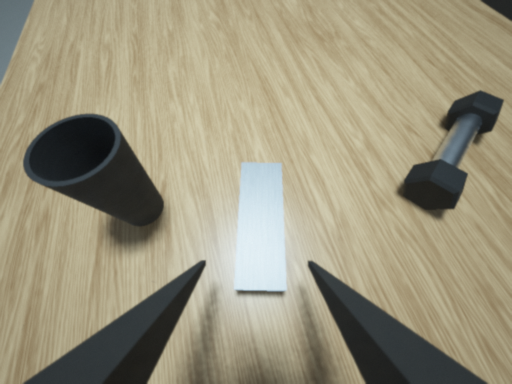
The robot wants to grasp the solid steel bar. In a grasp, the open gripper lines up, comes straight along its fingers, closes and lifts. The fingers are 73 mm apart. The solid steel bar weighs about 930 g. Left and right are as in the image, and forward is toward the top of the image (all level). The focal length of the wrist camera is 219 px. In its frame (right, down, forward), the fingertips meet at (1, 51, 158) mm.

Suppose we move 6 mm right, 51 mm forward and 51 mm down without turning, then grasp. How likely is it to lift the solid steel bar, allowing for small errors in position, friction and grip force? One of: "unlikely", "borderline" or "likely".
likely

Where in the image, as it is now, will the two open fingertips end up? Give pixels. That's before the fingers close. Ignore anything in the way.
(227, 220) and (298, 220)

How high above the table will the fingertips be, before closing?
7 mm
